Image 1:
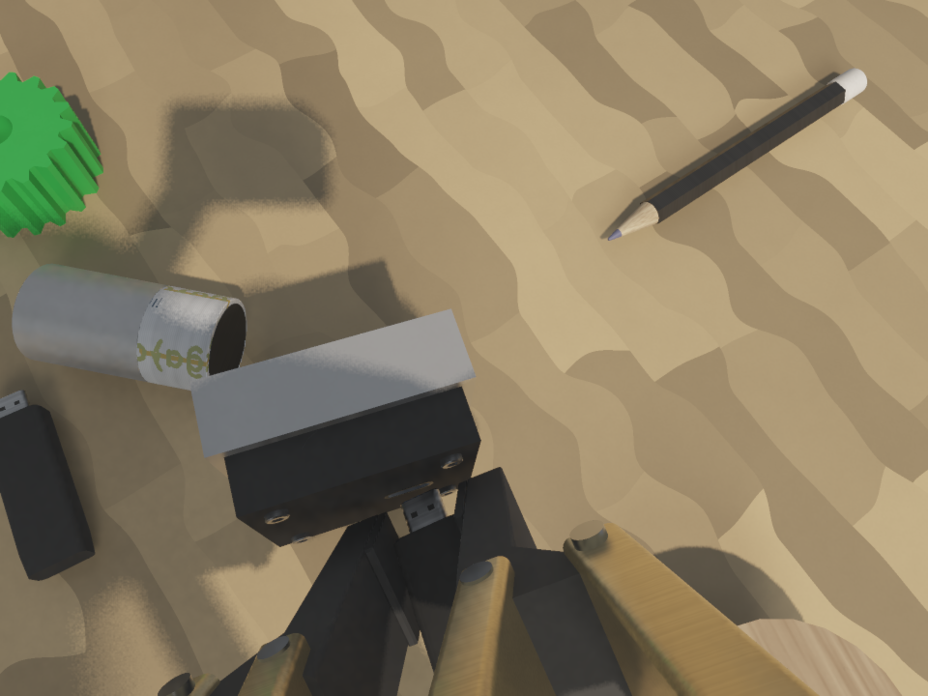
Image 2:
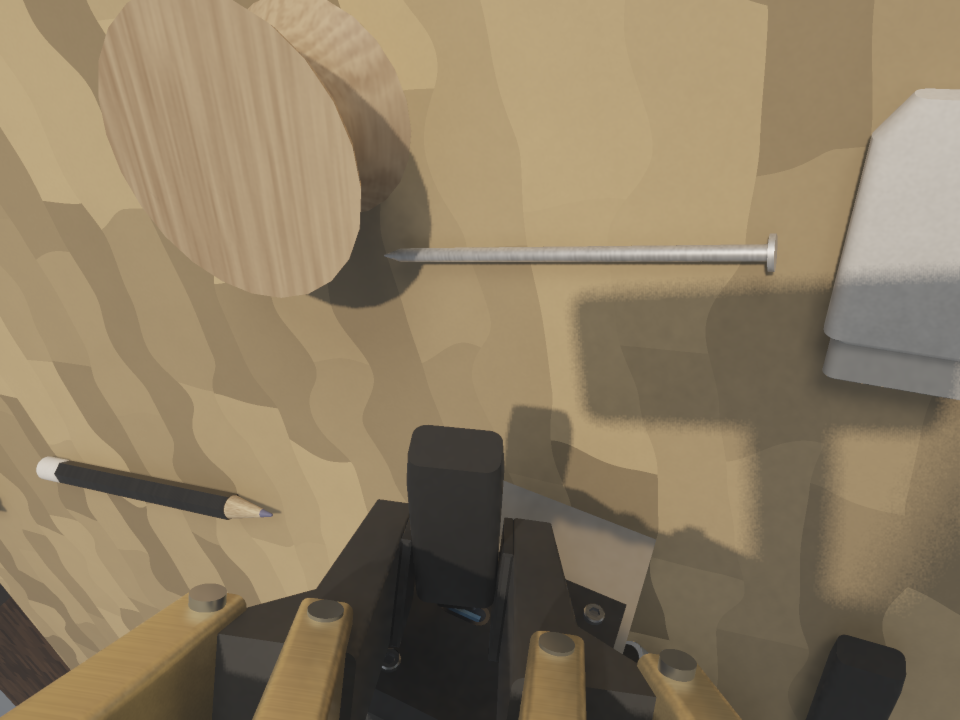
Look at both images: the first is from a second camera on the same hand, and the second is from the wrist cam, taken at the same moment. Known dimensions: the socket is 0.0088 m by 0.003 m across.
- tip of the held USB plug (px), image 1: (419, 496)
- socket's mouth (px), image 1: (408, 490)
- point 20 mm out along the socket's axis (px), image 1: (439, 590)
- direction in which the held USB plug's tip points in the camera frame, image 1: [-0.35, -0.82, 0.45]
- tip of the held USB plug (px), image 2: (457, 603)
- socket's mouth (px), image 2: (465, 609)
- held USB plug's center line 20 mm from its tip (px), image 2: (456, 549)
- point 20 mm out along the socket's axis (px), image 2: (473, 548)
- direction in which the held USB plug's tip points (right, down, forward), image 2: [-0.02, 0.71, 0.70]
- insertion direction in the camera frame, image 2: [-0.08, 0.77, 0.63]
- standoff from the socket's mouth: 2 mm
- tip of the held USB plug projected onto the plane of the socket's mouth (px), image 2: (456, 608)
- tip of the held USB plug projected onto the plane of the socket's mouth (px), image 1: (416, 486)
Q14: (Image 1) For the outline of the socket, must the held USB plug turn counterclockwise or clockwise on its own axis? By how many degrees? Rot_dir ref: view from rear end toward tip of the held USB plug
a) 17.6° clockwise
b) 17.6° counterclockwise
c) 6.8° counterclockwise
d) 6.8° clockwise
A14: a
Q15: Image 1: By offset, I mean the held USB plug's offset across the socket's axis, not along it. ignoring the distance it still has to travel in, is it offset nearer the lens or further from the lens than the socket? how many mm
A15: nearer the lens, 1 mm
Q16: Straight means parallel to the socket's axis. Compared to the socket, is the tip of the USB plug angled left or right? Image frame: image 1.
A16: Left.
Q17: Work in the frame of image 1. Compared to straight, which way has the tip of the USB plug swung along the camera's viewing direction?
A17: Away from the camera
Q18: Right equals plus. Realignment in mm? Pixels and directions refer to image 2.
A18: 2 mm
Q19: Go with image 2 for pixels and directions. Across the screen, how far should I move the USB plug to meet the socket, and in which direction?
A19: 2 mm to the right
